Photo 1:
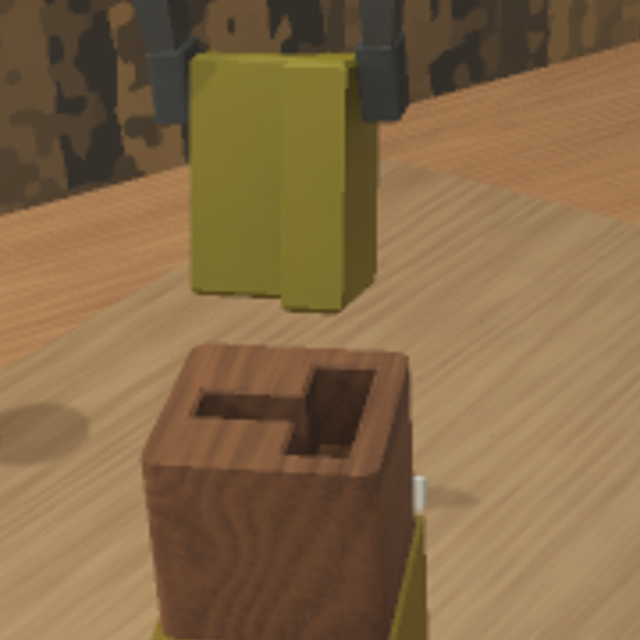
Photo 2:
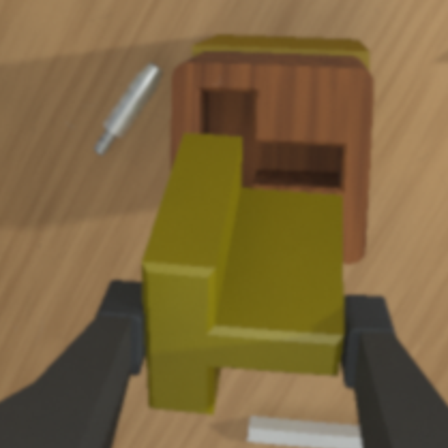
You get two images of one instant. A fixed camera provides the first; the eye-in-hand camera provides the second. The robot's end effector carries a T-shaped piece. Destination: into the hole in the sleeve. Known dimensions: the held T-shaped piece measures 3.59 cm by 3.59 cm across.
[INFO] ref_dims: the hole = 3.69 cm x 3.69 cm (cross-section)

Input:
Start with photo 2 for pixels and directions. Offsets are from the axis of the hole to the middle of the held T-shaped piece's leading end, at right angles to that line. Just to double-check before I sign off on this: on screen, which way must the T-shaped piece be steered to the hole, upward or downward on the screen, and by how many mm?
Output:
Upward, 5 mm
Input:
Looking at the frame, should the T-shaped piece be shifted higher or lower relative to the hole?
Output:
Higher
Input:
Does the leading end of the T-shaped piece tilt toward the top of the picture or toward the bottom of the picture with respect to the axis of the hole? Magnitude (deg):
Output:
Up, 18.1 degrees
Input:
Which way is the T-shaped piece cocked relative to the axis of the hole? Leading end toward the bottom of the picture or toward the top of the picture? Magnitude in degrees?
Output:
Up, 18.1 degrees
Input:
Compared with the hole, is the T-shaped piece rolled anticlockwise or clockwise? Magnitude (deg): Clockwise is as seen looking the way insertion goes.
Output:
Clockwise, 2.0 degrees
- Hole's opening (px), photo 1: (279,405)
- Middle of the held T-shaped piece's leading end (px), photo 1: (277,295)
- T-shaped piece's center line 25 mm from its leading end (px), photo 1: (278,180)
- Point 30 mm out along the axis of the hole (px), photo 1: (270,284)
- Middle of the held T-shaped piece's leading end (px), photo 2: (262,205)
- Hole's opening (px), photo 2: (269,165)
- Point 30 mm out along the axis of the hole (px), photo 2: (262,190)
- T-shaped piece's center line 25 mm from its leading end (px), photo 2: (253,269)
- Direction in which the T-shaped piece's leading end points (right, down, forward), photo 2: [0.05, -0.44, 0.90]
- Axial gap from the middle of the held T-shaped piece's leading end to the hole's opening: 25 mm
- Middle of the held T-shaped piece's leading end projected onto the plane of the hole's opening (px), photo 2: (268,182)
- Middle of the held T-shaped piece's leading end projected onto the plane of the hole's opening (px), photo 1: (285,394)
